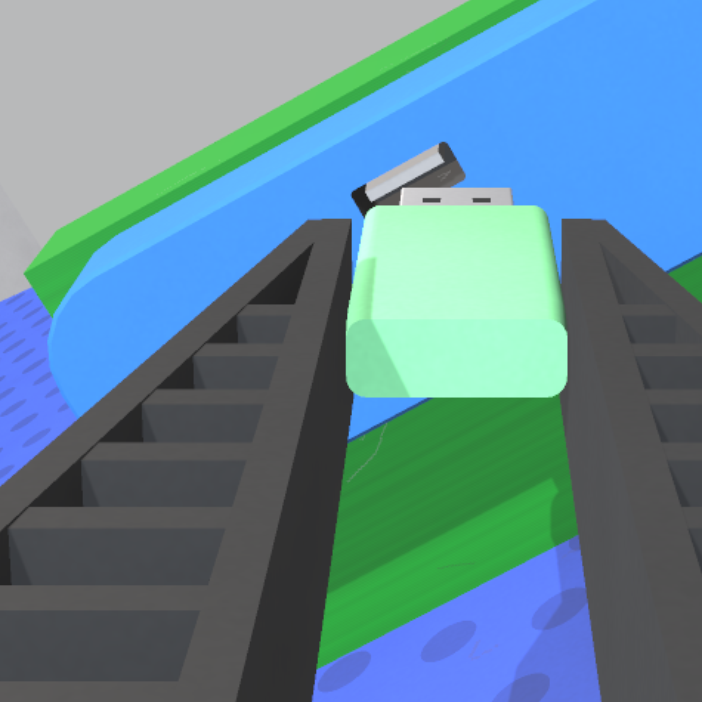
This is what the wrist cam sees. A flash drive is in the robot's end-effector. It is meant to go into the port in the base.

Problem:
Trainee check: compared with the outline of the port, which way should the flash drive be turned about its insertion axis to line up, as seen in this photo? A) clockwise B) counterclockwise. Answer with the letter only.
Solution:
B

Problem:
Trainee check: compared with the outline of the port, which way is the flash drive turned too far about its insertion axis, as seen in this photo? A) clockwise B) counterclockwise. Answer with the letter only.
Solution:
A

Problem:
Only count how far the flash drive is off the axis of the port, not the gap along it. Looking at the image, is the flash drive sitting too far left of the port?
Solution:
No

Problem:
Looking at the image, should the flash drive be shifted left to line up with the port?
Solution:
Yes
